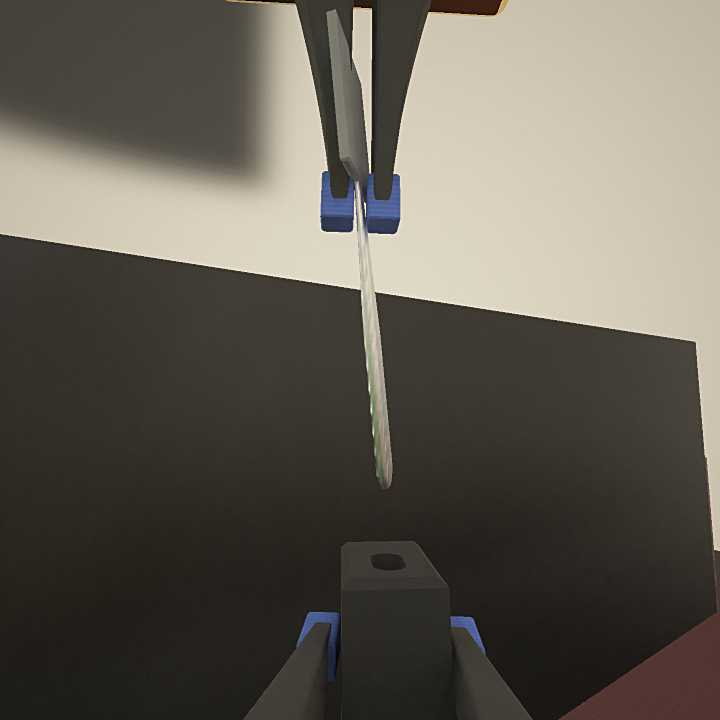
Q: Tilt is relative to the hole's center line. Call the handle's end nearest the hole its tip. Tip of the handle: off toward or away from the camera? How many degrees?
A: Away, 8°
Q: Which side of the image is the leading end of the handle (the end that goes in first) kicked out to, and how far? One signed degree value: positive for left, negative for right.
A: -4°
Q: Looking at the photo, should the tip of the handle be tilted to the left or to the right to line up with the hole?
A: To the left.
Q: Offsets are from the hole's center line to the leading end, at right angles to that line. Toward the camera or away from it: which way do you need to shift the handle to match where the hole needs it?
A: Toward
